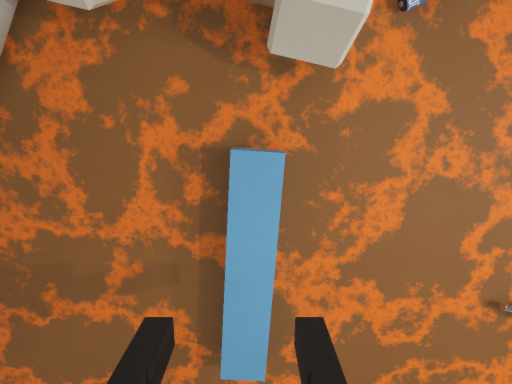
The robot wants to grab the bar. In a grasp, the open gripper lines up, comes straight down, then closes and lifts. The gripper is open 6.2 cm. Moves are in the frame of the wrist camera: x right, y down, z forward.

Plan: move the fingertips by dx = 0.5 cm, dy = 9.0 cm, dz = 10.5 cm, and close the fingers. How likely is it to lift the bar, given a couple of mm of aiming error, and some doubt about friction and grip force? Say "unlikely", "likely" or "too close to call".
too close to call
